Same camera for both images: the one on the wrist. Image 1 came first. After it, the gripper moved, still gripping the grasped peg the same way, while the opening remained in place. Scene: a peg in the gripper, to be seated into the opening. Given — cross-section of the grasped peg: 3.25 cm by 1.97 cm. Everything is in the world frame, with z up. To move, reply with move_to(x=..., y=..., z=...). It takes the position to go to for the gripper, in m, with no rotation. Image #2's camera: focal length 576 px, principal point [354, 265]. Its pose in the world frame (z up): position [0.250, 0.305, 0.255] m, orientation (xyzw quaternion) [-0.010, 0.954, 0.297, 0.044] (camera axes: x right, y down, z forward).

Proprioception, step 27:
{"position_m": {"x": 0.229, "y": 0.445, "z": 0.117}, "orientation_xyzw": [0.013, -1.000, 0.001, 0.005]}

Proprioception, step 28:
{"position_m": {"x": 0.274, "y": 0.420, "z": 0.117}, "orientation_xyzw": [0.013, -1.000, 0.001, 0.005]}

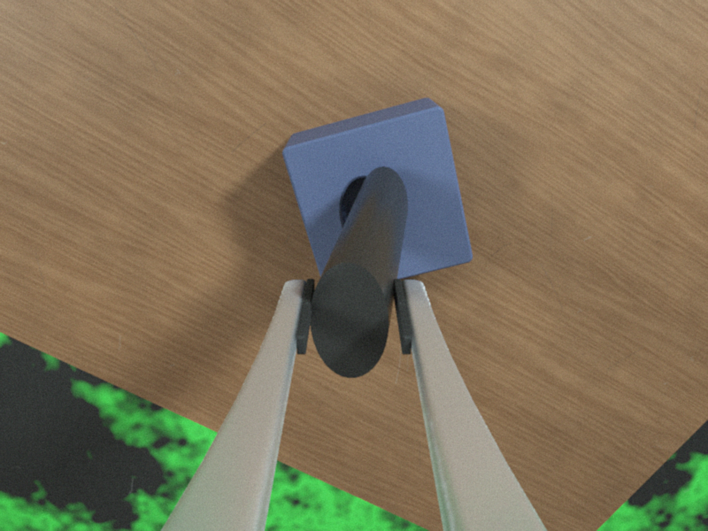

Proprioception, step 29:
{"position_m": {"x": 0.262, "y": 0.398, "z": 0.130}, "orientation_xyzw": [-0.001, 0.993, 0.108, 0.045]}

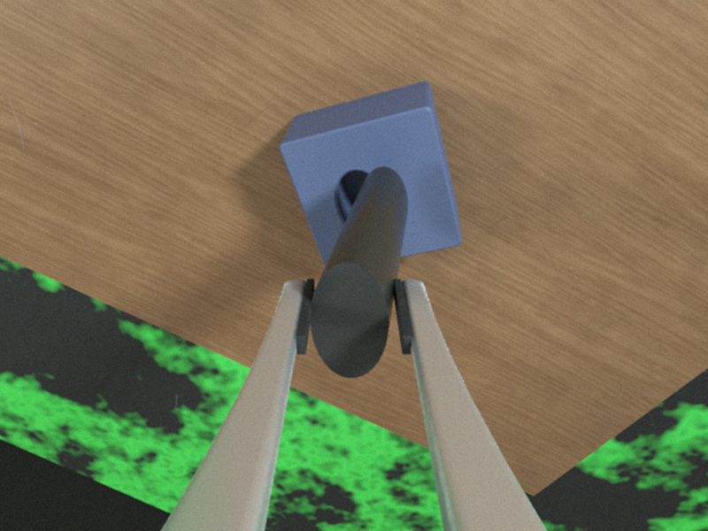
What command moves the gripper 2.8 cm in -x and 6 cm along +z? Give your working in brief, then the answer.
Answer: Now at {"x": 0.262, "y": 0.398, "z": 0.130}
Move by {"x": -0.028, "y": 0.000, "z": 0.060}
x: 0.262 - 0.028 = 0.234
y: 0.398 + 0.000 = 0.398
z: 0.130 + 0.060 = 0.190
=> move_to(x=0.234, y=0.398, z=0.190)
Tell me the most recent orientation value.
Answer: [-0.001, 0.993, 0.108, 0.045]
